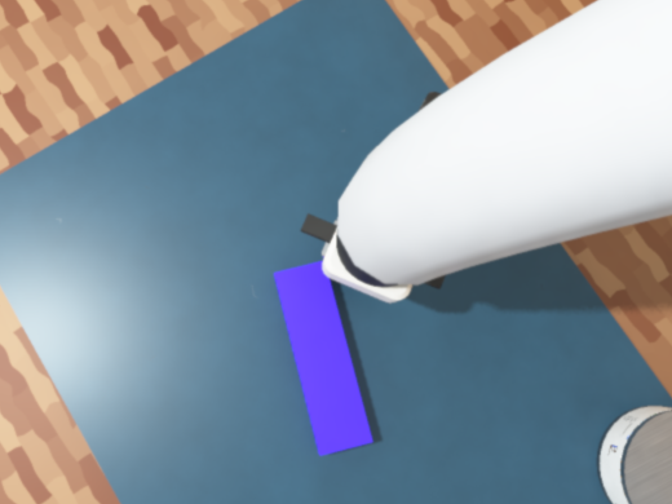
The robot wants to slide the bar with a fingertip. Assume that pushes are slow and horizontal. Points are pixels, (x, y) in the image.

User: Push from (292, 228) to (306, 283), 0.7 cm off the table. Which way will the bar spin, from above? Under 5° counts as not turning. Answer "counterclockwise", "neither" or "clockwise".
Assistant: neither
